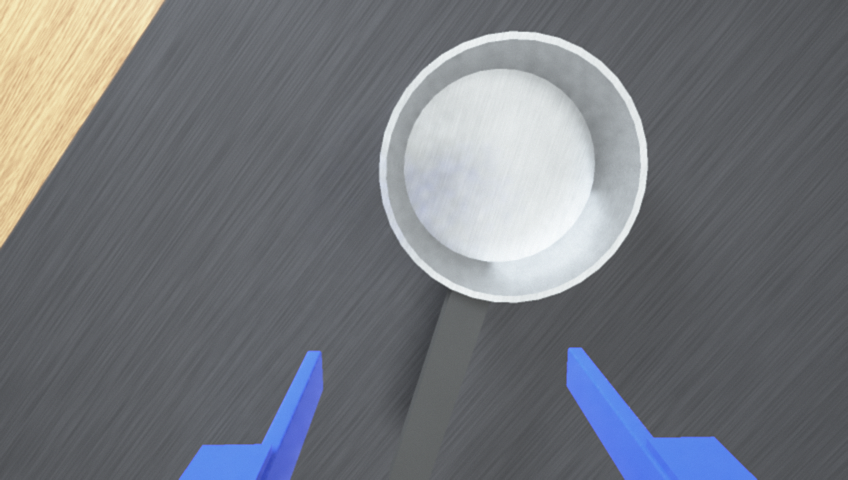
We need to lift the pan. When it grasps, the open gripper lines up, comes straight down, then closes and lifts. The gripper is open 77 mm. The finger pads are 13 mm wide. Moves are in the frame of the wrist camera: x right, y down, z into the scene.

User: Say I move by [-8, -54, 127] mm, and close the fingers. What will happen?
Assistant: It swings in the fingers, since they grip too far from its center of mass.

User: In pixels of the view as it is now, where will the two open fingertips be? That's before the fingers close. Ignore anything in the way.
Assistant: [351, 215] and [490, 214]

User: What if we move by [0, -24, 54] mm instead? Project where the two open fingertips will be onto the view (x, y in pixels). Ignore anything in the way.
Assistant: [347, 280] and [532, 278]

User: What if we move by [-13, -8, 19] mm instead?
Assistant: [294, 334] and [514, 331]

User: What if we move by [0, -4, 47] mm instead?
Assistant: [344, 330] and [535, 328]

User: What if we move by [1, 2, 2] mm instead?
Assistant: [326, 374] and [567, 370]

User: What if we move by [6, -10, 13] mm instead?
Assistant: [347, 332] and [573, 329]

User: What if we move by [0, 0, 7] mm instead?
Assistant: [327, 364] and [560, 360]

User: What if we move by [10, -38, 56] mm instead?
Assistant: [372, 245] and [555, 243]

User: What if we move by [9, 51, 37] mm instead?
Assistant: [363, 479] and [563, 476]
